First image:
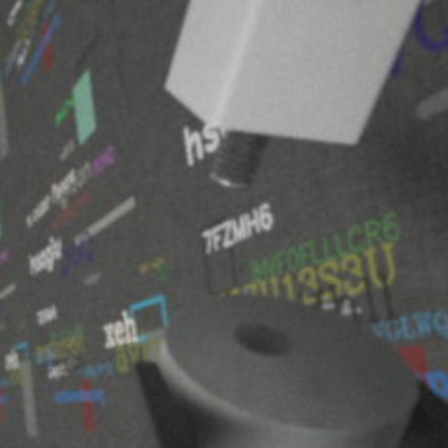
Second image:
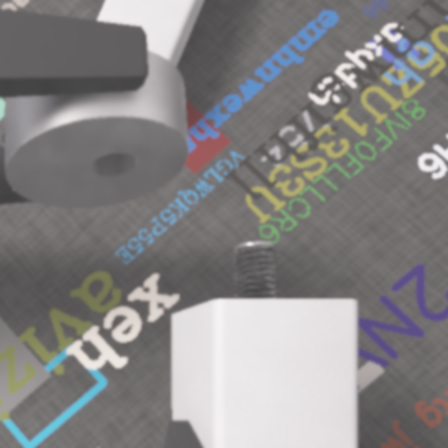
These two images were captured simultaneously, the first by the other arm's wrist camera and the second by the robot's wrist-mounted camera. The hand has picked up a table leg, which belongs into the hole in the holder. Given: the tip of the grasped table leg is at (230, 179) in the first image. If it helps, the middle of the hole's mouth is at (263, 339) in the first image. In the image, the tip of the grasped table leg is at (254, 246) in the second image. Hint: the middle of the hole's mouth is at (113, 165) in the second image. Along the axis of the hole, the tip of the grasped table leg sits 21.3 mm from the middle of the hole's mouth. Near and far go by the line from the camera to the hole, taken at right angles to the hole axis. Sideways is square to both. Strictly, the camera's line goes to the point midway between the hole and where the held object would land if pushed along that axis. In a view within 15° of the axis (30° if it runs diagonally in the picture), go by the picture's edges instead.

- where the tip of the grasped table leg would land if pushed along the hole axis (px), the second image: (247, 166)
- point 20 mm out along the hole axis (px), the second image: (116, 240)
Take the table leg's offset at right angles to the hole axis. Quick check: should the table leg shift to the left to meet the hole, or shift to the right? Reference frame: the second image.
It should shift to the left.
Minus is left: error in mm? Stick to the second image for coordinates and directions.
32.0 mm
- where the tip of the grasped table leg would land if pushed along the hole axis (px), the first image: (212, 260)
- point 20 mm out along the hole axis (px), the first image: (287, 252)
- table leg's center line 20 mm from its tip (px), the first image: (261, 93)
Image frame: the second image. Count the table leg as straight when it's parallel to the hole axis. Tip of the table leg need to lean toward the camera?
No
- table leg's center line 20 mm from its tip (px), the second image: (254, 325)
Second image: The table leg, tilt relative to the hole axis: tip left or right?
right
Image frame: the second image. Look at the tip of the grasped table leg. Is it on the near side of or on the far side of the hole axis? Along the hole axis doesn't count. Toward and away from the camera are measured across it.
far side
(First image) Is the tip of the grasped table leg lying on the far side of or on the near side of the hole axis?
far side
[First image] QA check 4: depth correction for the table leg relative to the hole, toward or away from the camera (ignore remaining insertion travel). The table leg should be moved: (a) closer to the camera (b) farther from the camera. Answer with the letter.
a
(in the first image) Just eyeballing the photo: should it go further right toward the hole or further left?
It should go further right.
